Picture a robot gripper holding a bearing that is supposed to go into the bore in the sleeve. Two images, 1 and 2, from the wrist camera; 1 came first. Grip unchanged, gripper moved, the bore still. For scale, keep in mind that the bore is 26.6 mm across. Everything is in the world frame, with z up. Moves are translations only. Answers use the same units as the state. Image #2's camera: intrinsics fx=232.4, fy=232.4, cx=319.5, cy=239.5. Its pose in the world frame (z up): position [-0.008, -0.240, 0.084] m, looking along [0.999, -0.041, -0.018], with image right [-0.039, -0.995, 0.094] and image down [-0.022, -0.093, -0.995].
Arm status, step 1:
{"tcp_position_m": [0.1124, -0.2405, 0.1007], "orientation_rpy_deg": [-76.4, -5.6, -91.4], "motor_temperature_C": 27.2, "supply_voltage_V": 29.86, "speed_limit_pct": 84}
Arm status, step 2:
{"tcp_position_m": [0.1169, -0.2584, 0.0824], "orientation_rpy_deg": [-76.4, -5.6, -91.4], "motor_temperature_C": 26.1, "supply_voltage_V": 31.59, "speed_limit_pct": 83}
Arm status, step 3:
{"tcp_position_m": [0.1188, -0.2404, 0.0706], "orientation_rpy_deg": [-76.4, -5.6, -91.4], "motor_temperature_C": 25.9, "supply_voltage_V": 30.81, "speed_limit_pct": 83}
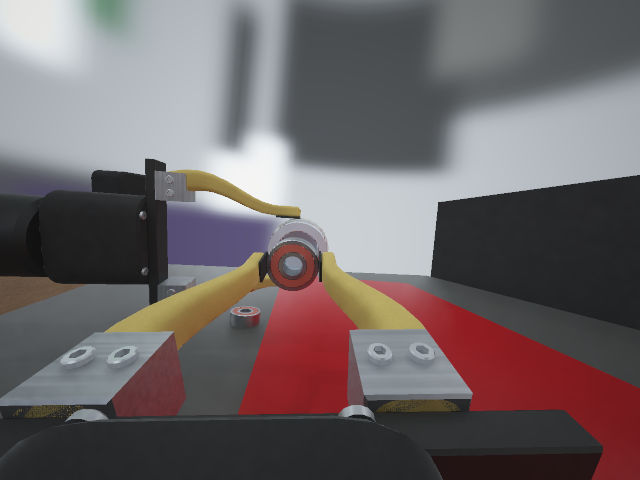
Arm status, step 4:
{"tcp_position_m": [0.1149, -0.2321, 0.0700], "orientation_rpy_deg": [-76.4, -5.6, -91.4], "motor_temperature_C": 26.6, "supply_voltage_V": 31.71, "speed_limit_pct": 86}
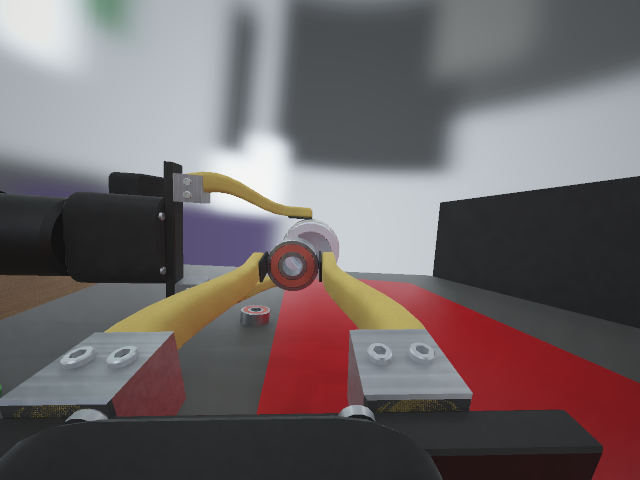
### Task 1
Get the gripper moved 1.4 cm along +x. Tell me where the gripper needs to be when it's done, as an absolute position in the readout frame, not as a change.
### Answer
[0.1289, -0.2321, 0.0700]
